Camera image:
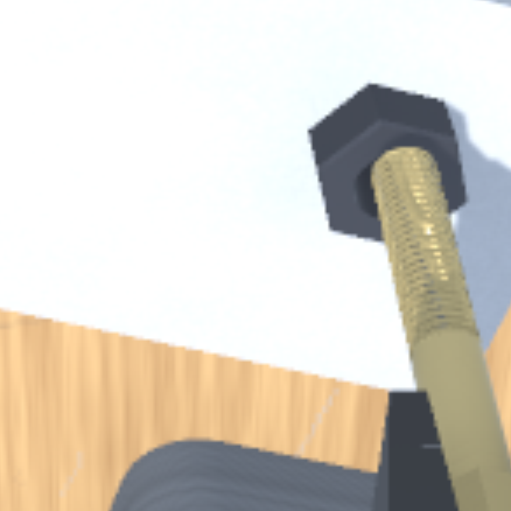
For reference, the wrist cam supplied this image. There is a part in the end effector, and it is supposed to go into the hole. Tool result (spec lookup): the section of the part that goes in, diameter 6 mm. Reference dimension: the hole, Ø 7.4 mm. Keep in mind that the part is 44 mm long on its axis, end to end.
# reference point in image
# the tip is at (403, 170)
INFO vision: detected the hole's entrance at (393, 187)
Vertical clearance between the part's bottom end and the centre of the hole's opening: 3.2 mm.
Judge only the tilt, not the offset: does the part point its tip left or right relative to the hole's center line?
Right
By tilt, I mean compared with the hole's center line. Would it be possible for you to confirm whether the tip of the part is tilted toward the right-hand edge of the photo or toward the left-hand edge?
It is tilted toward the right-hand edge.
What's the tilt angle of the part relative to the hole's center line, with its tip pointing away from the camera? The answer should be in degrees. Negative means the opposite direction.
-6
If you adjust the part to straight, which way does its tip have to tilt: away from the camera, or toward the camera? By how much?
Away from the camera, 6 degrees
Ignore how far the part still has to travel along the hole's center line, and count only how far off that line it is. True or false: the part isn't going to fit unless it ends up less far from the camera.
False
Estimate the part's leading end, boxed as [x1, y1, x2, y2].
[371, 145, 435, 194]
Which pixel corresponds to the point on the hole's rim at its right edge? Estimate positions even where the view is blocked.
(432, 177)
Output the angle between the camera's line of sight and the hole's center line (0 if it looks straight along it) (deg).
36
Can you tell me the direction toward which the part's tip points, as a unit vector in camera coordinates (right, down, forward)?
[0.00, -0.65, 0.76]
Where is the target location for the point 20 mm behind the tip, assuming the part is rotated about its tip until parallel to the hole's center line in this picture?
(443, 309)
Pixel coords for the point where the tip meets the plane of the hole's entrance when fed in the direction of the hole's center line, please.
(398, 150)
